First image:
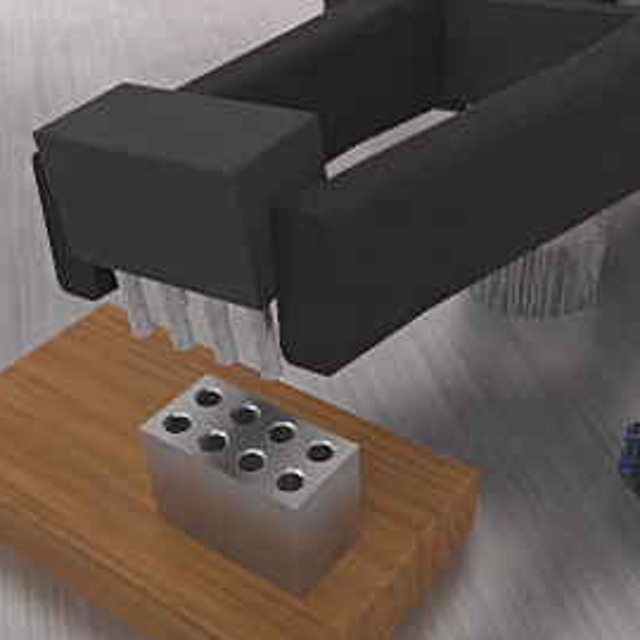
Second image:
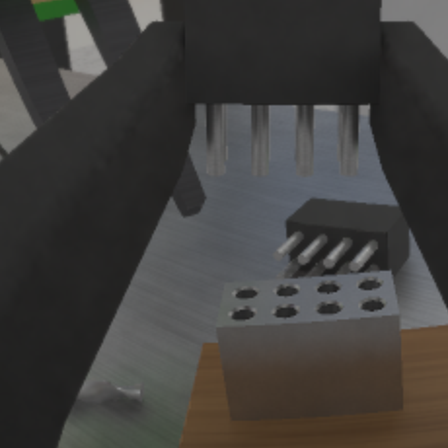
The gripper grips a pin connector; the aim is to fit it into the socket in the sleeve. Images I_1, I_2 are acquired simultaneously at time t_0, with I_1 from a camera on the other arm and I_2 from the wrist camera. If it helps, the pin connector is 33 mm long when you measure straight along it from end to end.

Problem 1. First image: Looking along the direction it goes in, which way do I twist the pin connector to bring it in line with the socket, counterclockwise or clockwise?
Twist it 2° clockwise.

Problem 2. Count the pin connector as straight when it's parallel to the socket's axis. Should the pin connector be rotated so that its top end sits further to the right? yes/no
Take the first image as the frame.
yes

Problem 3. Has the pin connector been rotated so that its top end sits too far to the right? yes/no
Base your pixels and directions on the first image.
no

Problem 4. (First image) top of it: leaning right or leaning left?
left

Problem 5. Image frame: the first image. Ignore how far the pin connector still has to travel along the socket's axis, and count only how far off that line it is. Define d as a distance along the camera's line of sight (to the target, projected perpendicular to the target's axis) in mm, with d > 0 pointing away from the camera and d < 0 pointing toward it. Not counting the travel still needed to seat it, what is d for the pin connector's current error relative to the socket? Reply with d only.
-6

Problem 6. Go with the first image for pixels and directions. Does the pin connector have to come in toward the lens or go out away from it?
out

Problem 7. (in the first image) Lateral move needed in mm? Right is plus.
2 mm

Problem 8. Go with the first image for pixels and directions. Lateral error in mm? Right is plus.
-2 mm

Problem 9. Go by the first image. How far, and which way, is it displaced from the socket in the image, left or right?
2 mm left

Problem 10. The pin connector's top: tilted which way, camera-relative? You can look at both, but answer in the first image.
Away from the camera.
